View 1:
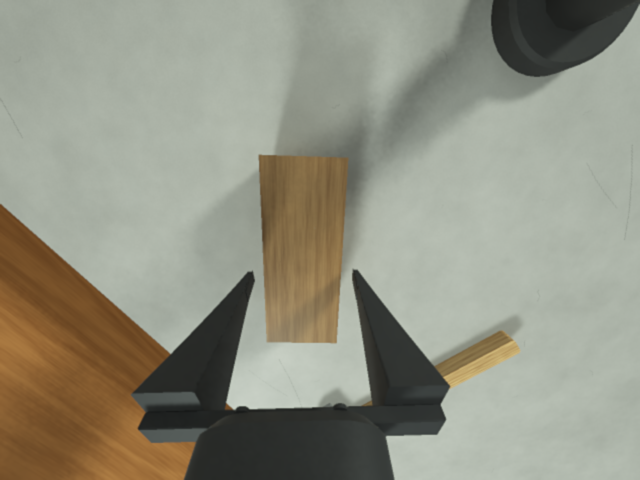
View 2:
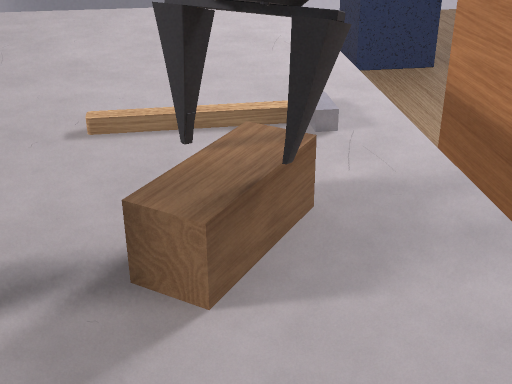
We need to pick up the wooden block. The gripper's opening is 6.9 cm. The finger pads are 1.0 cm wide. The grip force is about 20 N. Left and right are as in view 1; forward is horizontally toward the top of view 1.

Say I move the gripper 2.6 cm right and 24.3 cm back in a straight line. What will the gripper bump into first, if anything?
Nothing
